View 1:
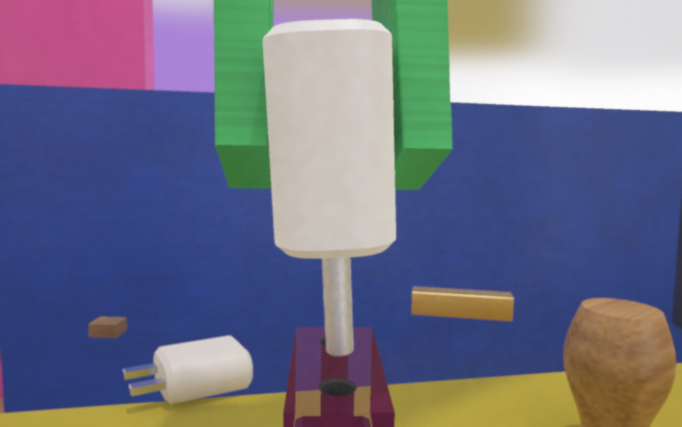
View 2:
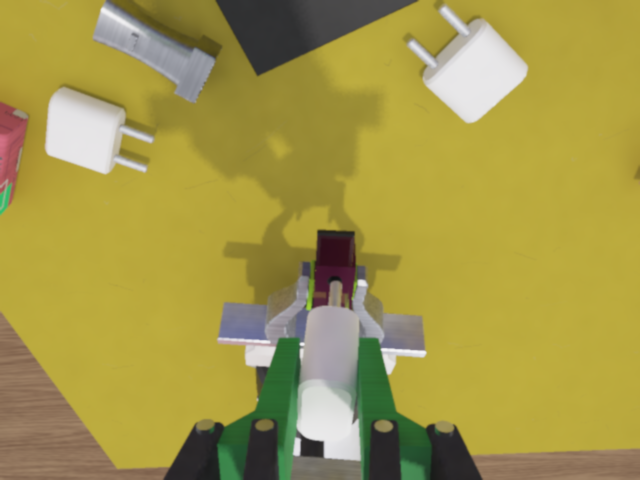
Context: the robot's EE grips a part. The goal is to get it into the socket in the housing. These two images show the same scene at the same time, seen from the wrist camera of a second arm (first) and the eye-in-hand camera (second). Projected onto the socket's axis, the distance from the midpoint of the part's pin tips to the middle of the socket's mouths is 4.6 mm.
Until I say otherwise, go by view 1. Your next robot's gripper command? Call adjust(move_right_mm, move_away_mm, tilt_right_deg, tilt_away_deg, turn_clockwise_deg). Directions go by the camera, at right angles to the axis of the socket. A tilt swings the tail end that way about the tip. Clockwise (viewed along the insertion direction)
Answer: adjust(-0.3, -3.4, 3, 2, 0)
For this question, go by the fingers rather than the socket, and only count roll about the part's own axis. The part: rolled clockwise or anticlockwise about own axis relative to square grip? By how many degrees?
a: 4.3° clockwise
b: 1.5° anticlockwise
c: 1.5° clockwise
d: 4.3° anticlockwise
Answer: a
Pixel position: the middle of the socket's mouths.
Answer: x=336, y=361
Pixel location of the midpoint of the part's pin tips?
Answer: x=338, y=329
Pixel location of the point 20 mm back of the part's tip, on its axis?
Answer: x=333, y=218
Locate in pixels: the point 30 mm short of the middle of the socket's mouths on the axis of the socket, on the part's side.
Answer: x=339, y=187
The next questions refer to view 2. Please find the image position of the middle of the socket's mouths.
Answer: x=333, y=298
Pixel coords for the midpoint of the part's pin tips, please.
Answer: x=334, y=300
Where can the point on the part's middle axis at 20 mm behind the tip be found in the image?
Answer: x=331, y=341
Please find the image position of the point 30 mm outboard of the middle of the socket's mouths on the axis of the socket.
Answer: x=332, y=358
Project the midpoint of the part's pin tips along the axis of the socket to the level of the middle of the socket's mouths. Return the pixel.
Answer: x=334, y=292
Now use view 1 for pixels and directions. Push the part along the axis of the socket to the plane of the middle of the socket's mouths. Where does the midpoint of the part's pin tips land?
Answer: x=338, y=353
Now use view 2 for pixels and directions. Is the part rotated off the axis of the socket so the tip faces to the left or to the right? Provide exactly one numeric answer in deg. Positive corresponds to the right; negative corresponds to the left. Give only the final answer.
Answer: 3.4
